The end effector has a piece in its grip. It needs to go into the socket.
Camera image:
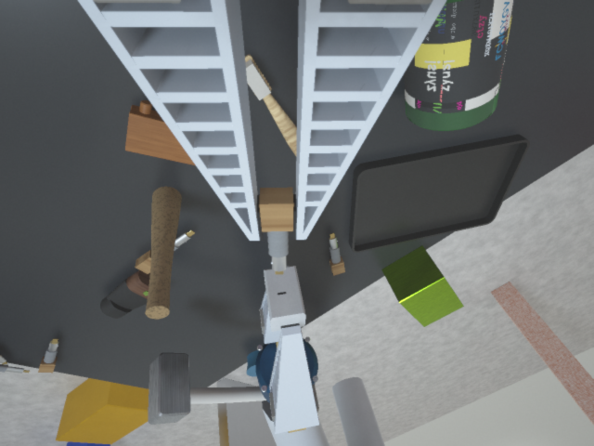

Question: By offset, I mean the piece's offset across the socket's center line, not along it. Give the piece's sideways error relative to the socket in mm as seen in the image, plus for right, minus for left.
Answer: -1 mm
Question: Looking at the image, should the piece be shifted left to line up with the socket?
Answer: No
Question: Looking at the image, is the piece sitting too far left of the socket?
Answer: Yes
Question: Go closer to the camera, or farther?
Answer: Closer.
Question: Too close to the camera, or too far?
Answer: Too far.
